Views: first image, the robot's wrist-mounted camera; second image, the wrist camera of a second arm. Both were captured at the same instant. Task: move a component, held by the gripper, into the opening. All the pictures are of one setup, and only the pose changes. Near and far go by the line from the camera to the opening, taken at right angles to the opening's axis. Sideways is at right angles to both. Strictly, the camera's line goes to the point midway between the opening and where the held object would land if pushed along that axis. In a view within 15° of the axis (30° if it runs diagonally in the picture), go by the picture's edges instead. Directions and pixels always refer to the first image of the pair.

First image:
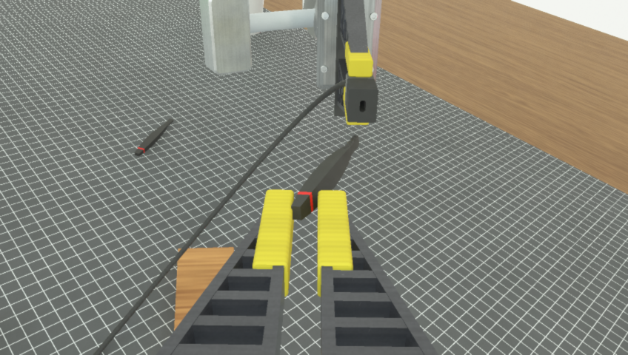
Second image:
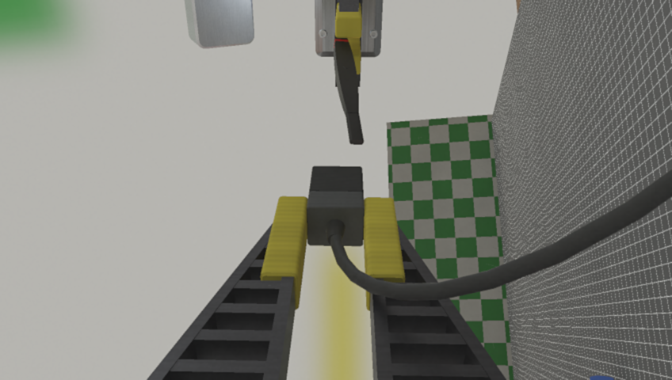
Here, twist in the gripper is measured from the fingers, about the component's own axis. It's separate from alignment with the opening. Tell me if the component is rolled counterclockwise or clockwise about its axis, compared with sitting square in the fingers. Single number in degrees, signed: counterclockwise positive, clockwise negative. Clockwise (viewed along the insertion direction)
6
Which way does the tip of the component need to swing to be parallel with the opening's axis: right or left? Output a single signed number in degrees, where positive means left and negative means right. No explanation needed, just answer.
16
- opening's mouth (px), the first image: (362, 106)
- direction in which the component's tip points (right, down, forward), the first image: [0.32, -0.36, 0.88]

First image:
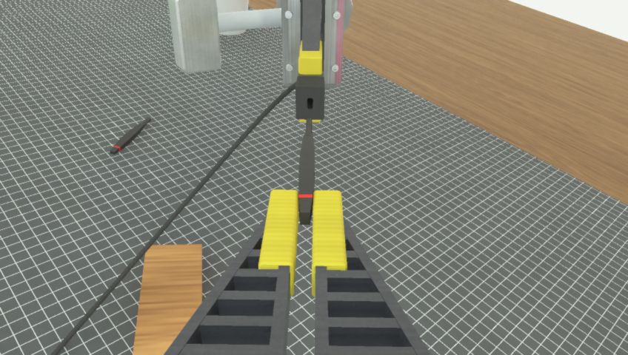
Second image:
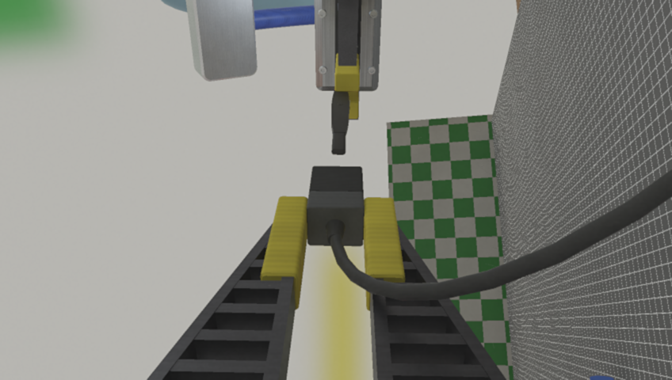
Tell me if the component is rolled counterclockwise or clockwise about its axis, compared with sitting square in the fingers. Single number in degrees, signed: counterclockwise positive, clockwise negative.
0
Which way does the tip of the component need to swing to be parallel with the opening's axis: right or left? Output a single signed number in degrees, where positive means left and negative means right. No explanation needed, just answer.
0
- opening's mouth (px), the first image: (310, 103)
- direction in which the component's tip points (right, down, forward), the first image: [0.01, -0.48, 0.88]

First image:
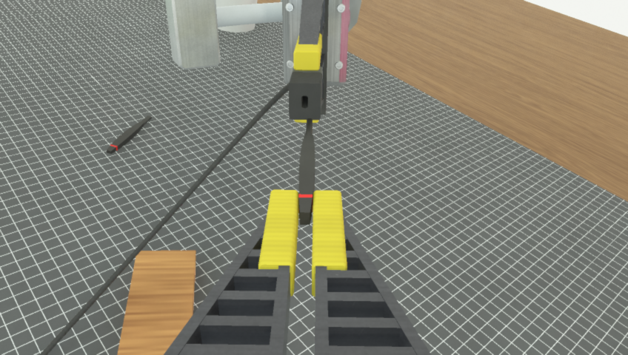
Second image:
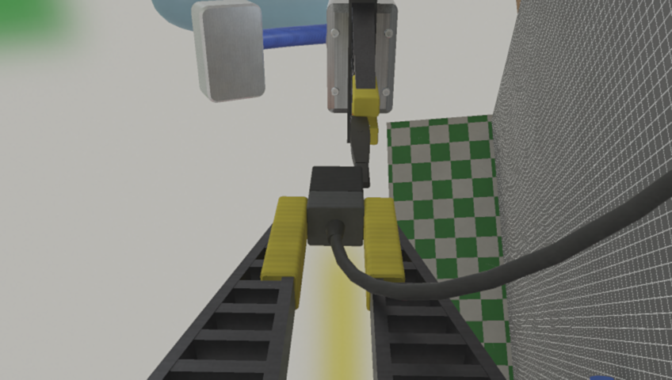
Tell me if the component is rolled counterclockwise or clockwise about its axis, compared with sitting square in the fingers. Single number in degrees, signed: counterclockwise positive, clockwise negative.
0
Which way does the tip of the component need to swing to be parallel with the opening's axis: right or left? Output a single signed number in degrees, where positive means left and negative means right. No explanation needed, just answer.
-2
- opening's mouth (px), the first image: (304, 101)
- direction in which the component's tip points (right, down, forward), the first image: [0.01, -0.48, 0.88]

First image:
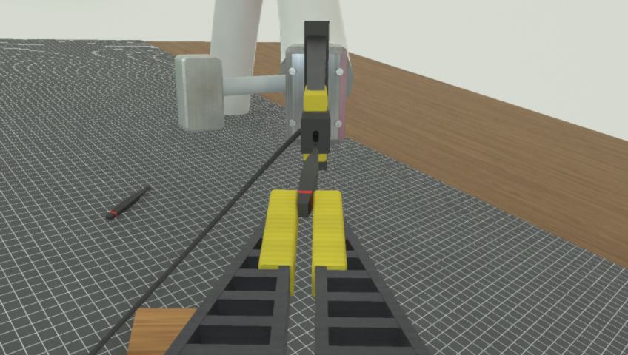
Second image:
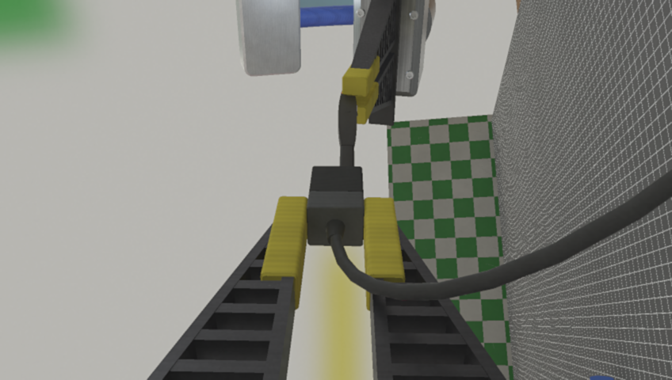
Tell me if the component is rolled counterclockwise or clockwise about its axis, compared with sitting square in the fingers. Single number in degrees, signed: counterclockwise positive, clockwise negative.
0
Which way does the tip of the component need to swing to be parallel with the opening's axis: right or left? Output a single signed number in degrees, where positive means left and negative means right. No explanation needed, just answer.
3
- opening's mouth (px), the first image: (315, 136)
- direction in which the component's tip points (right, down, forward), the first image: [0.06, -0.30, 0.95]

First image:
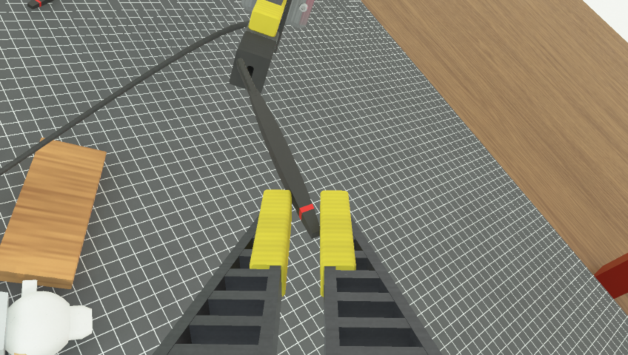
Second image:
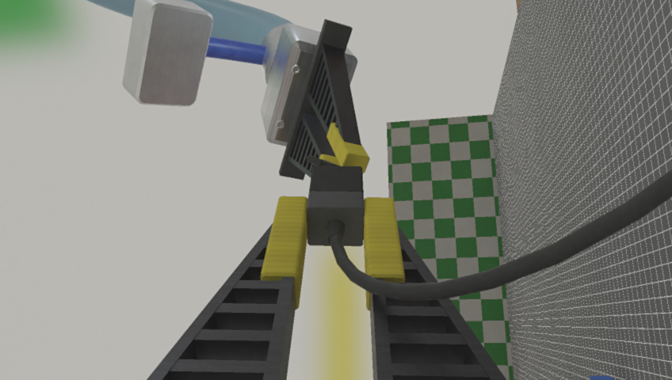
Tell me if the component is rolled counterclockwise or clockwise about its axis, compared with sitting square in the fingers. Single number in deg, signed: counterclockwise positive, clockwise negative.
-3
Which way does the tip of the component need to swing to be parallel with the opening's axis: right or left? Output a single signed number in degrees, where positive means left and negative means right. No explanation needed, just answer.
-33
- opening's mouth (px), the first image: (249, 72)
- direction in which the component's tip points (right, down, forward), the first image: [-0.39, -0.82, 0.43]
